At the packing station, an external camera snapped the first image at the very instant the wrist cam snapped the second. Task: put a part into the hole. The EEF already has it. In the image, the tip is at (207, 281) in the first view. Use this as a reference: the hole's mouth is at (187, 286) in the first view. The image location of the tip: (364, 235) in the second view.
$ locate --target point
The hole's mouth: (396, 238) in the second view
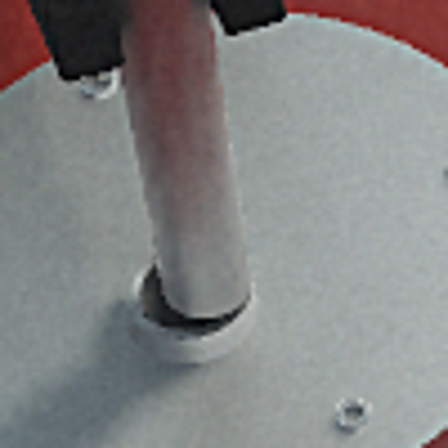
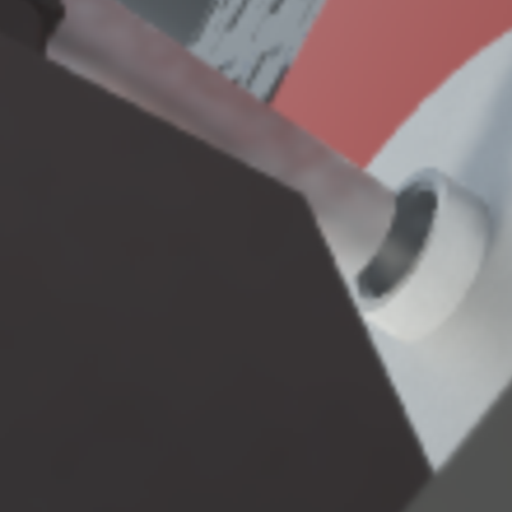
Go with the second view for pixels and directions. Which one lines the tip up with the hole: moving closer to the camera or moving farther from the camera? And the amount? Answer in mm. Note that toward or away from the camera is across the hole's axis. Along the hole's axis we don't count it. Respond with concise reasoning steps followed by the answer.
The second view: tip at (364, 235), hole at (396, 238)
The first view: tip at (207, 281), hole at (187, 286)
Let g be the gap along the axis, d the offset away from the second view's camera, and s the offset downward in the second view
s ≈ 1.4 mm
In the second view it looks 2.5 mm out along the axis: 0.94 g + 0.35 d = 2.5
In the first view it looks 0.1 mm out along the axis: 0.63 g - 0.69 d + 0.37 s = 0.1
Solving: g = 1.8 mm, d = 2.3 mm
Final answer: closer, 2.3 mm
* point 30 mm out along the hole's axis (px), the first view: (154, 113)
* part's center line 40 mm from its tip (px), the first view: (166, 52)
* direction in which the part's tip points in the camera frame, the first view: [0.01, 0.62, 0.79]
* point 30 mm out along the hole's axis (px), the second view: (125, 59)
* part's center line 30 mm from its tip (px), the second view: (100, 54)
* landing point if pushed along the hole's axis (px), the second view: (380, 246)
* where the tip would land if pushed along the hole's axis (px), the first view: (209, 291)

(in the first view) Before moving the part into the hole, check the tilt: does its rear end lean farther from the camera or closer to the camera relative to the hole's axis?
closer

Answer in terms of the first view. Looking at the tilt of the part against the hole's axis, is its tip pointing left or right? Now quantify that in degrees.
0°
